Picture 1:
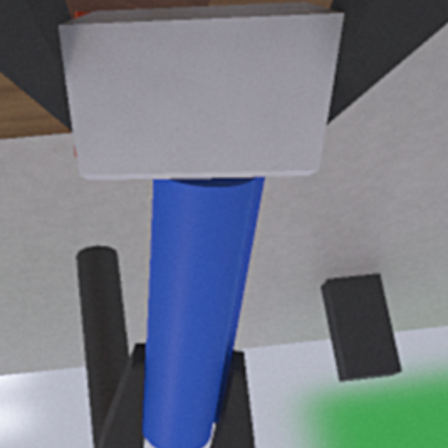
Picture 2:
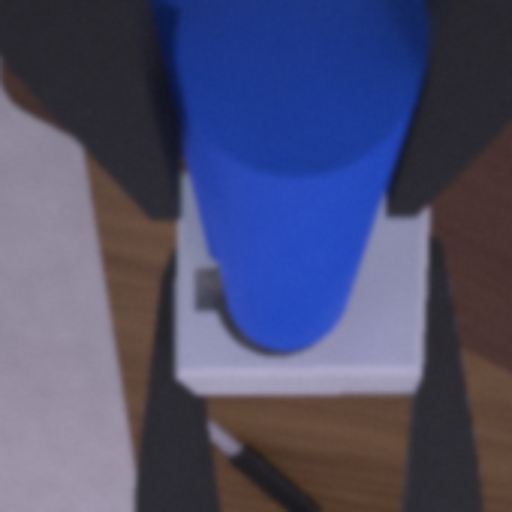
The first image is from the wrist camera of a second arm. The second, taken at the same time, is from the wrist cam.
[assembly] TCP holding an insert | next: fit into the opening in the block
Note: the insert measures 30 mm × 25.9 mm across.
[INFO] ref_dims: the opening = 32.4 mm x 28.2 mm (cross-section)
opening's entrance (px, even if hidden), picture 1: (213,156)
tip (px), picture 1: (204,169)
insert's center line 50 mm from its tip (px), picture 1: (187,332)
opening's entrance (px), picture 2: (279,287)
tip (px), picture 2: (287,286)
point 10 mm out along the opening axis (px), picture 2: (274,275)
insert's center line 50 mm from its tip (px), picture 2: (292,198)
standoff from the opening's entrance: 3.0 mm
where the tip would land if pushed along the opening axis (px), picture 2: (289,289)
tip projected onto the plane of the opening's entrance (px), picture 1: (204,157)

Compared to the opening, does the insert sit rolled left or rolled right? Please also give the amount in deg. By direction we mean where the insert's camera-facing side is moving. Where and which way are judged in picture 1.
right, 31 degrees

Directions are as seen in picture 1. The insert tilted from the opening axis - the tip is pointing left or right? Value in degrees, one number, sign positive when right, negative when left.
5

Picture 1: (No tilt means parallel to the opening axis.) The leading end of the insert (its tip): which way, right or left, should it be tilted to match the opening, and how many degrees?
Left, 5°

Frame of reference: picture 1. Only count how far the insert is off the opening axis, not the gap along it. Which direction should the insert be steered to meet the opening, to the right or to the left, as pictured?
It should be steered to the right.

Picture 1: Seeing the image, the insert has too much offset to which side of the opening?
The left

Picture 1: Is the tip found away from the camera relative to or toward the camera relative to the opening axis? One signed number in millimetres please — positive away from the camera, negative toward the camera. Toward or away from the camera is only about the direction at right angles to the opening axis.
-0.5

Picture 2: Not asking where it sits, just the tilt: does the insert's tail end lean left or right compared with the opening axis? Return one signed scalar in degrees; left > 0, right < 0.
-5

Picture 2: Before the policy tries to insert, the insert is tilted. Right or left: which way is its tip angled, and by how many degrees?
Left, 5 degrees

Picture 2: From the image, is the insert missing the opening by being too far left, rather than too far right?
No

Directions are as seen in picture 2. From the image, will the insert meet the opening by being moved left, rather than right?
Yes
